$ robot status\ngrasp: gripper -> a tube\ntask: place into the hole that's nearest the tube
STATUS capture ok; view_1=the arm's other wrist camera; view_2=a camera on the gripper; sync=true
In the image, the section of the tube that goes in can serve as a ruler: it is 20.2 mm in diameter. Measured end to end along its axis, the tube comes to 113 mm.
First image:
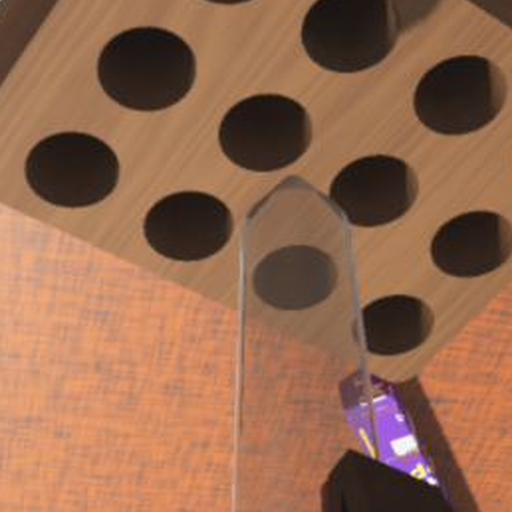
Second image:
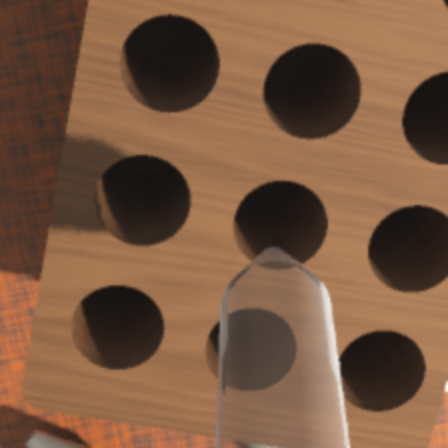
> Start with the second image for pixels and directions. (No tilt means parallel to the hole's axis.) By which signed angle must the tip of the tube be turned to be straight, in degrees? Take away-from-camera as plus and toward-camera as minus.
+6°
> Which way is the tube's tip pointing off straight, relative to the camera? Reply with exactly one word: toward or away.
toward
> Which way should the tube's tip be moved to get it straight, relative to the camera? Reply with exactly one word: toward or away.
away
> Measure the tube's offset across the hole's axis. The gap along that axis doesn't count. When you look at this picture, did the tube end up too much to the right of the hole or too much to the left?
left
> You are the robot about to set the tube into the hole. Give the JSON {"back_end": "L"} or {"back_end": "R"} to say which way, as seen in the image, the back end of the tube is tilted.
{"back_end": "L"}
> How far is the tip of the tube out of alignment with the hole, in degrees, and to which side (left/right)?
6 degrees, right
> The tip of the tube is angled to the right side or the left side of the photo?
It is angled to the right side.
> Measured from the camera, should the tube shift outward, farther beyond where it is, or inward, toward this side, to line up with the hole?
Outward
